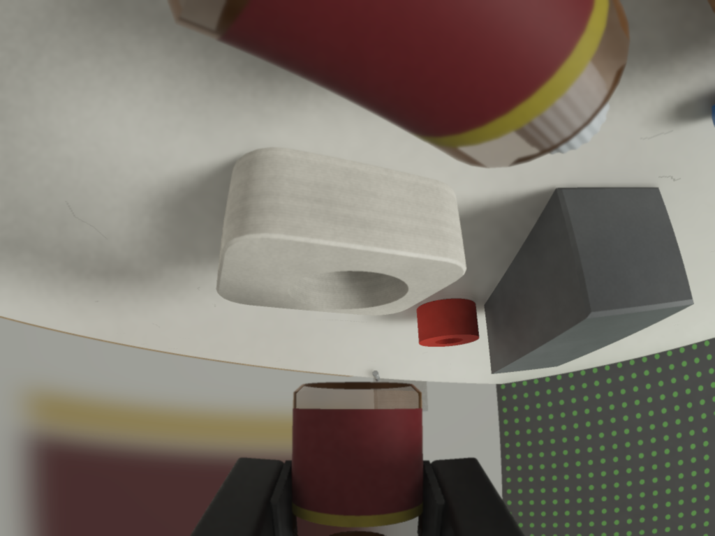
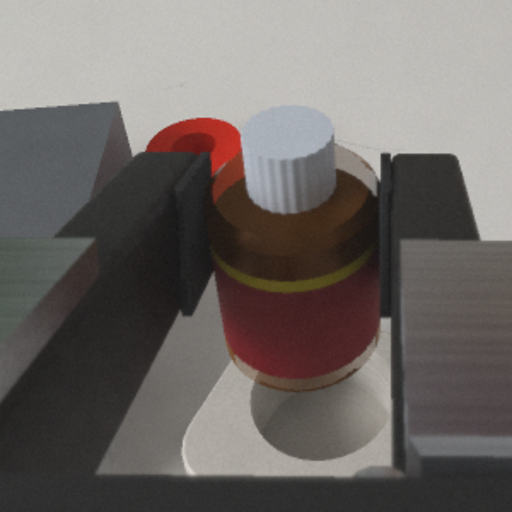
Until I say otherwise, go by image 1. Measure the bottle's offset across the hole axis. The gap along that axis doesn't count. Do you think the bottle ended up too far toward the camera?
Yes
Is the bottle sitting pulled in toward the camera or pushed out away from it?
Pulled in toward the camera, 4 mm.
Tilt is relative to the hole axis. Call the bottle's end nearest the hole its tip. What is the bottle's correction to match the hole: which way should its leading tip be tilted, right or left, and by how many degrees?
Left, 1.5 degrees
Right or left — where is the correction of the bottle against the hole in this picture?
Left
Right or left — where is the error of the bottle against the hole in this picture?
Right
